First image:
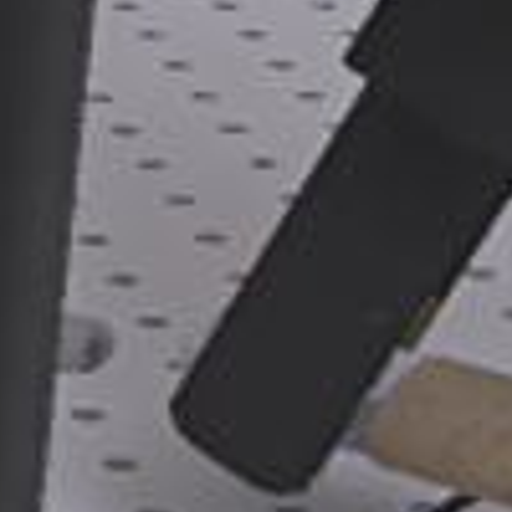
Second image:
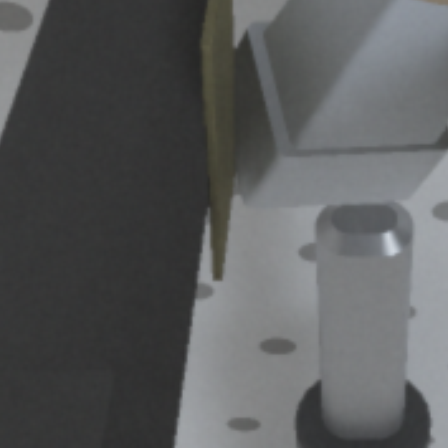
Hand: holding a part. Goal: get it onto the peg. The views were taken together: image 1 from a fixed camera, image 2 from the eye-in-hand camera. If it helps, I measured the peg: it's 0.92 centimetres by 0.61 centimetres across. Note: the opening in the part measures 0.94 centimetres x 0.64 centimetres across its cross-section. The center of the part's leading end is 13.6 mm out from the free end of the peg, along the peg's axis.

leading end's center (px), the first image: (219, 354)
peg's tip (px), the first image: (107, 348)
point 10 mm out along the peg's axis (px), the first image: (182, 361)
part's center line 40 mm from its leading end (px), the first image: (481, 432)
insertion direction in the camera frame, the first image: [-0.92, -0.13, 0.36]
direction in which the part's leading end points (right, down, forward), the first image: [-0.73, -0.18, 0.66]
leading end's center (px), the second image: (313, 140)
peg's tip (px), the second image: (364, 218)
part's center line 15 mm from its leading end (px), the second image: (377, 47)
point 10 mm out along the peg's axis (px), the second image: (364, 160)
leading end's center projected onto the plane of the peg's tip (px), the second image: (316, 221)
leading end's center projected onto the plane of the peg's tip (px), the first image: (118, 336)
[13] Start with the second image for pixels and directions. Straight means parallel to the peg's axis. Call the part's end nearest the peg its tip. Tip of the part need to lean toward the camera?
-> Yes
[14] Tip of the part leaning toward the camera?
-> No
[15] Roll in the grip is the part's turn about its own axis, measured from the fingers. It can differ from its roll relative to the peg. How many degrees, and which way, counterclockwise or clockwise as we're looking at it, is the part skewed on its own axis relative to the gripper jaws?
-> 15 degrees counterclockwise
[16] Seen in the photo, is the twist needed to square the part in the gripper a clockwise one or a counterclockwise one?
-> It's a clockwise twist.
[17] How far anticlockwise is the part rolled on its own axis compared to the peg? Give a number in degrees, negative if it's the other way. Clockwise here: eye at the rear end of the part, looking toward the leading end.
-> 15
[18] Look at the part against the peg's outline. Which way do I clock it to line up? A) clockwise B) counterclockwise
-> A
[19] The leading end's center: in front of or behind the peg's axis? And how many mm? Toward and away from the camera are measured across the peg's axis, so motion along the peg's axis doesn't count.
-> in front, 0.2 mm
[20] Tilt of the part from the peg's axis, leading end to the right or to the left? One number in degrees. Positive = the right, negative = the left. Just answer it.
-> -21
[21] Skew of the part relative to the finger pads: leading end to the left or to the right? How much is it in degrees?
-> left, 21°
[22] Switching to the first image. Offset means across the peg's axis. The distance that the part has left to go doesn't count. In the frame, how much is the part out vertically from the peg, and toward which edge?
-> 1.8 mm, toward the top edge
